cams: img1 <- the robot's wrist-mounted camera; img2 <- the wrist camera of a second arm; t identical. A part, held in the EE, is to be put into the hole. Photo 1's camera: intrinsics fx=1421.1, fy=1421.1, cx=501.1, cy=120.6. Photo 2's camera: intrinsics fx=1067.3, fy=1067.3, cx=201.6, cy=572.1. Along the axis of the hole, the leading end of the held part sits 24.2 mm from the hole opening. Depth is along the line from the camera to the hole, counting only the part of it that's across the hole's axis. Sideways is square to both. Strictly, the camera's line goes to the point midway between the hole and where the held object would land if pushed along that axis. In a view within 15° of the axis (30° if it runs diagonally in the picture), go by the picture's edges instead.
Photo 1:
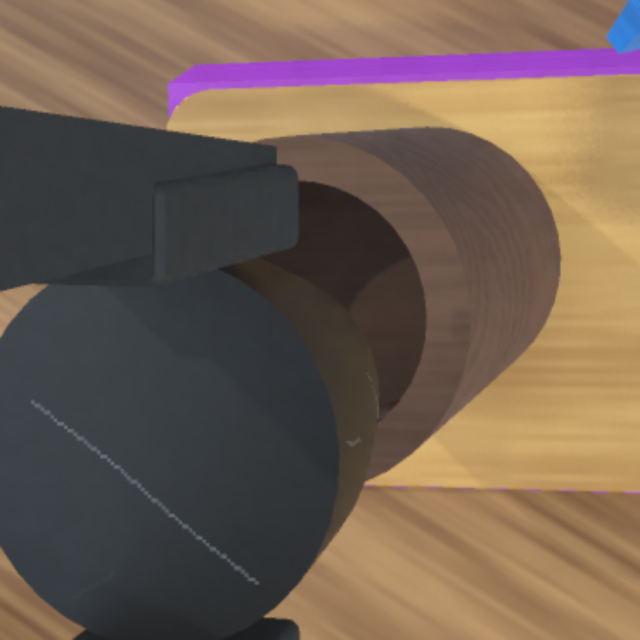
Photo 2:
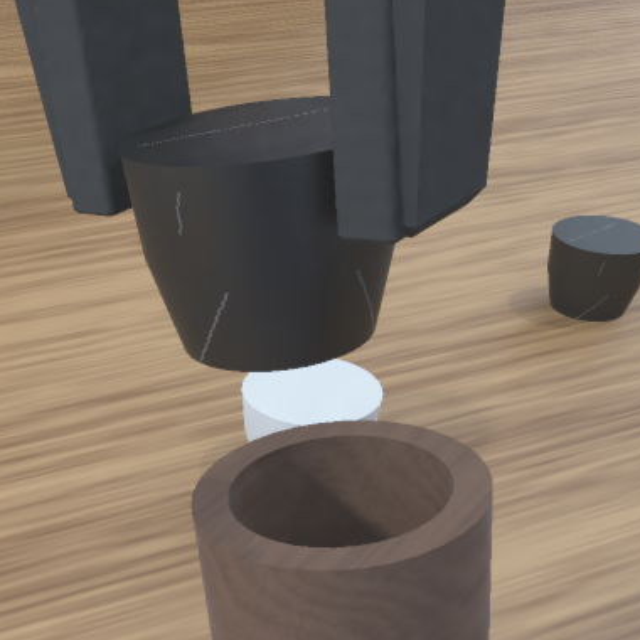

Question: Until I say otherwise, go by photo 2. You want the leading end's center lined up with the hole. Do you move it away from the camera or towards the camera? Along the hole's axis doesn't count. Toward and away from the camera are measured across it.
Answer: Away

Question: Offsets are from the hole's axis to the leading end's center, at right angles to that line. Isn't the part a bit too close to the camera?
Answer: Yes

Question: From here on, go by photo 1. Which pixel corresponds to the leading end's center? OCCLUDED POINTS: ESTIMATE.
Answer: (261, 391)

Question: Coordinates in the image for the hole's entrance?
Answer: (296, 314)

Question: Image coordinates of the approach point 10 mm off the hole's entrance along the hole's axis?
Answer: (264, 328)

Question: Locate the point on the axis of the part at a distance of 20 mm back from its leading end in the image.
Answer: (174, 438)

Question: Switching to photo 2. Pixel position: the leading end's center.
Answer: (279, 332)

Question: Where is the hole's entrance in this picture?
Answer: (338, 487)

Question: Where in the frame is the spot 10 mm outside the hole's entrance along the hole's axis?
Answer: (334, 422)

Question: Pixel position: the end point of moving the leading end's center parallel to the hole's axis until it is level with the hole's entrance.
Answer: (294, 497)

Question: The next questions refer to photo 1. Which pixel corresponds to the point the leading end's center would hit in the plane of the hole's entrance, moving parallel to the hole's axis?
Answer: (339, 349)
